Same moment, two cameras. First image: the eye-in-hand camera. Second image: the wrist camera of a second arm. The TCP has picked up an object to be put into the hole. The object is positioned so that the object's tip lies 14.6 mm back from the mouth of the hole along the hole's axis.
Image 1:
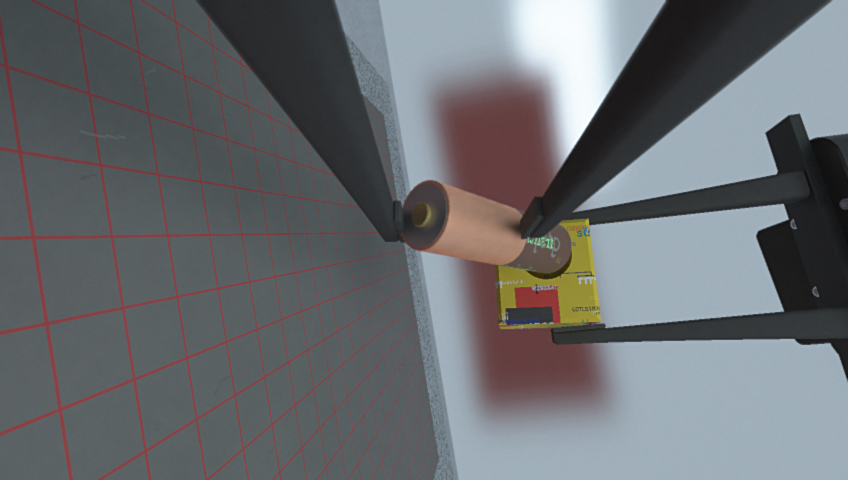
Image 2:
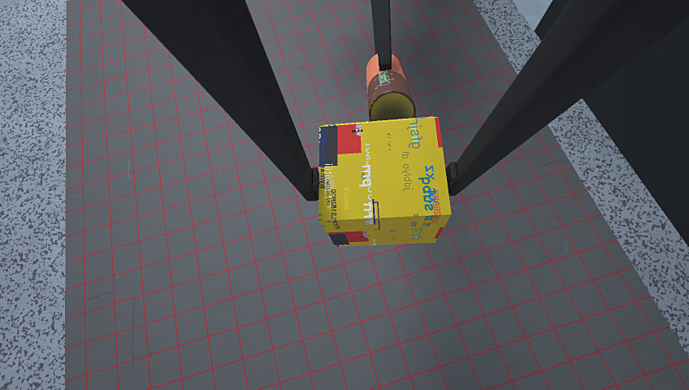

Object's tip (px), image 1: [547, 247]
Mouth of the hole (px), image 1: [545, 254]
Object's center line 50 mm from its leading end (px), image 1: [467, 226]
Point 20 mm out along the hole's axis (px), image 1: [548, 243]
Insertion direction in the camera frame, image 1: [0.20, 0.24, 0.95]
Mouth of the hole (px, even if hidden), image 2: [395, 142]
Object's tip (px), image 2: [392, 114]
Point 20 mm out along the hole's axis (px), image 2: [392, 103]
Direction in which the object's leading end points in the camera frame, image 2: [-0.03, 0.58, -0.82]
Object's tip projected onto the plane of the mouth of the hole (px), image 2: [394, 142]
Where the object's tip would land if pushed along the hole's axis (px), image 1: [545, 255]
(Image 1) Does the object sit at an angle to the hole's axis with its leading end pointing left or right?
Right
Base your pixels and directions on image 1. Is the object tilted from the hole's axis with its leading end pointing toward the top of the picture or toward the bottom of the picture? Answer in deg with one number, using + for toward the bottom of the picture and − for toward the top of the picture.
-2
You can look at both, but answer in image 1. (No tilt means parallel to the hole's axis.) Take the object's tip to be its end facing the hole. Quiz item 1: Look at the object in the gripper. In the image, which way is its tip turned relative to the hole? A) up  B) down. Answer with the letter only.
A
